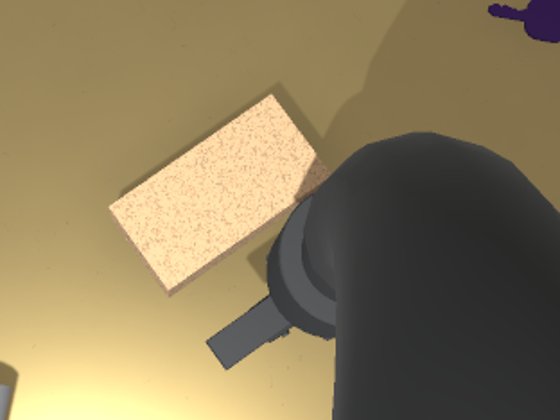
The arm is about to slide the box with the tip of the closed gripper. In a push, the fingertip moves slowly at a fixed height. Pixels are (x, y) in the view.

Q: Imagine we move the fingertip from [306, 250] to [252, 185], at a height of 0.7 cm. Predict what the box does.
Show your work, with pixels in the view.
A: In the view, it goes mostly up.
The center of mass is at [219, 197]. Projected to the push's height, it's at [218, 202].
The push's line passes right of the center of mass.
Pushing up, right of the center of mass, turns it counterclockwise.
Answer: It slides, and turns counterclockwise by about 15° (seen from above).
